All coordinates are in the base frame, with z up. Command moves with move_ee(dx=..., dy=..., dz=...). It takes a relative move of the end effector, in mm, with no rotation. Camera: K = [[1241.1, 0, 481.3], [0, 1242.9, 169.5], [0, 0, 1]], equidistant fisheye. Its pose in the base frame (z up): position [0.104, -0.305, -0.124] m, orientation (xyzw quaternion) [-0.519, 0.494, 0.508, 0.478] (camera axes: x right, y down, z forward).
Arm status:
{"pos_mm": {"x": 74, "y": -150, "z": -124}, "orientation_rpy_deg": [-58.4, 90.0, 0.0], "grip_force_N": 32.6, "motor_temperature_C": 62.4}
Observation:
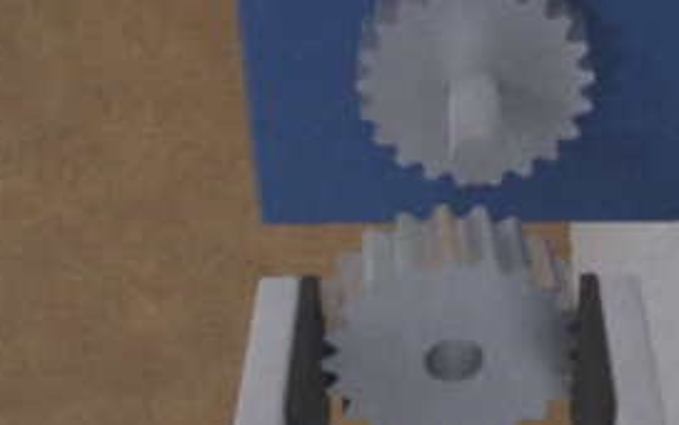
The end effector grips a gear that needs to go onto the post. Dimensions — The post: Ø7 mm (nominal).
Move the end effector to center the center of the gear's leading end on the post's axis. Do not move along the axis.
move_ee(dx=15, dy=-9, dz=-4)
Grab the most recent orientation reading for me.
[-58.4, 90.0, 0.0]
